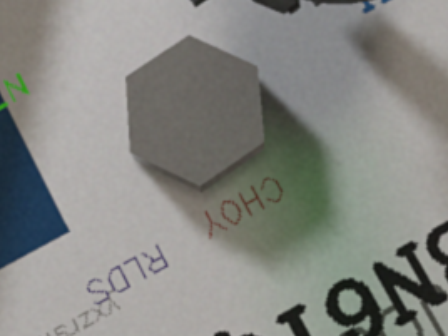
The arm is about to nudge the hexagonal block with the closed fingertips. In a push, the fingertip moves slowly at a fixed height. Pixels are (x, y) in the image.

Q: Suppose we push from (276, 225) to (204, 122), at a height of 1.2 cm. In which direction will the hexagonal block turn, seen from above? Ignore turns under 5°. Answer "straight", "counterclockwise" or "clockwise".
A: straight
